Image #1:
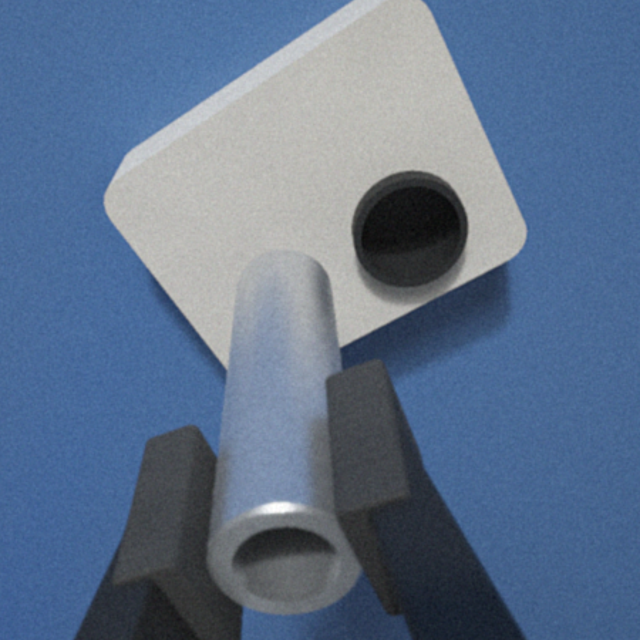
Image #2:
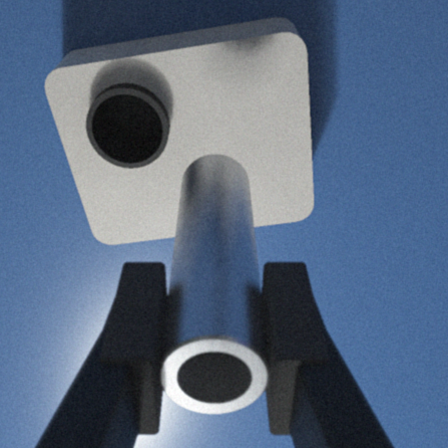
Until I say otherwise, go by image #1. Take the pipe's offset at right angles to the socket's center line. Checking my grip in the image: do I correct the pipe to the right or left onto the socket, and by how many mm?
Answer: Right, 34.8 mm
